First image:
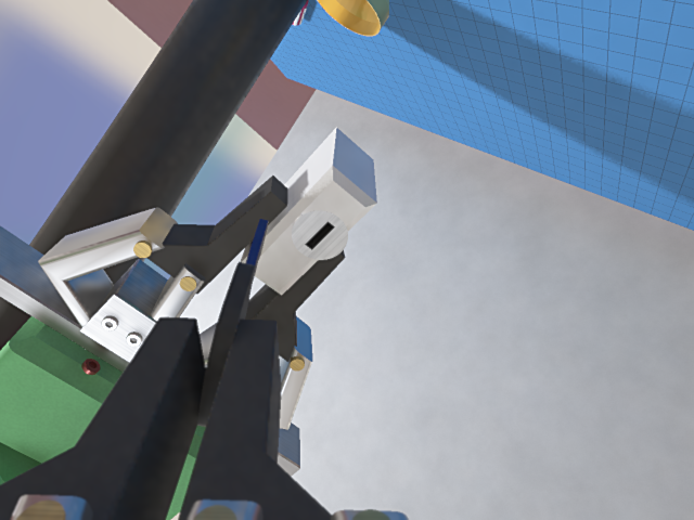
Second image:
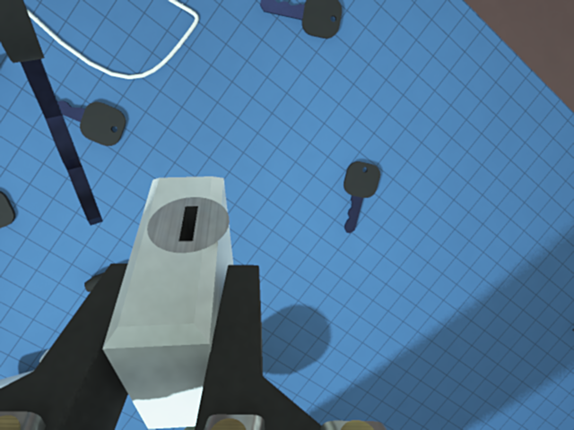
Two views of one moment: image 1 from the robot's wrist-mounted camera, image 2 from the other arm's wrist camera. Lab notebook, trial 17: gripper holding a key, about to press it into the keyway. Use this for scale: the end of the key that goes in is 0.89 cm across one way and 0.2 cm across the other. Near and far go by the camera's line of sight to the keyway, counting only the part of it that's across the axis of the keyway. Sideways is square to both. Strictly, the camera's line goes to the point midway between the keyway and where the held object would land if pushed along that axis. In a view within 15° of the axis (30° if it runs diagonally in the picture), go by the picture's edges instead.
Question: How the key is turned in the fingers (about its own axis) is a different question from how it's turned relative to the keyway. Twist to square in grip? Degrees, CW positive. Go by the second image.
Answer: -14°

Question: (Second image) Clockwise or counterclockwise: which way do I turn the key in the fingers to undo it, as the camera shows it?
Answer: counterclockwise

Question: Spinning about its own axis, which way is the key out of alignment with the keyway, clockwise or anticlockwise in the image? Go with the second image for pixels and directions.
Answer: It's out anticlockwise.

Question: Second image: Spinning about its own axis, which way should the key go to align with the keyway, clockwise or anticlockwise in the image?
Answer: It should go clockwise.

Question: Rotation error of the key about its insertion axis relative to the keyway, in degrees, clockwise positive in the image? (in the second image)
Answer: -27

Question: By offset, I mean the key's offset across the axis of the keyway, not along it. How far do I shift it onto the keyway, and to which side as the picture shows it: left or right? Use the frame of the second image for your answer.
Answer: 14.5 mm to the right
